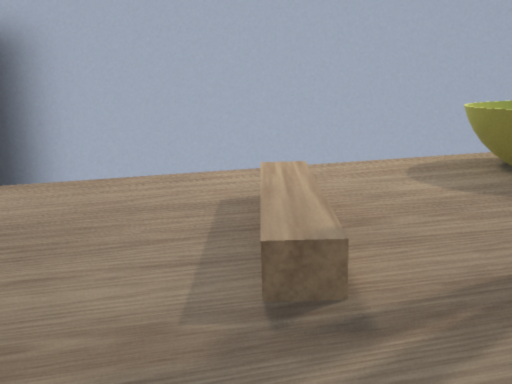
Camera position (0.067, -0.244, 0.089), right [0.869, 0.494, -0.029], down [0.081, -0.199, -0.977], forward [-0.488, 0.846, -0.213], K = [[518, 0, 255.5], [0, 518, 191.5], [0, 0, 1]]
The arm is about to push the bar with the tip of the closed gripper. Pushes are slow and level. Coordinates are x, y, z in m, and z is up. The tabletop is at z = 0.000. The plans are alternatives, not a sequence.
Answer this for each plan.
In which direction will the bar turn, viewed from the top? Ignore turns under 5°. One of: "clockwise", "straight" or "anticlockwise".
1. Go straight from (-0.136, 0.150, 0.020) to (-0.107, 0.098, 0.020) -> straight
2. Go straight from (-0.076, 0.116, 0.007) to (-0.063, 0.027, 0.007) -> anticlockwise
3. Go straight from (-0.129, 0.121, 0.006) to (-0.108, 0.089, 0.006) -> straight
